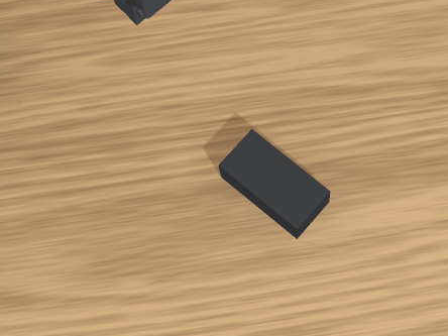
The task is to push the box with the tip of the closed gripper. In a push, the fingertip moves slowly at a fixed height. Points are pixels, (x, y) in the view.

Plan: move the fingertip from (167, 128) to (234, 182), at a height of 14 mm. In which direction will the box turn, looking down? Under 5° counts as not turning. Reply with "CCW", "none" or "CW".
CCW
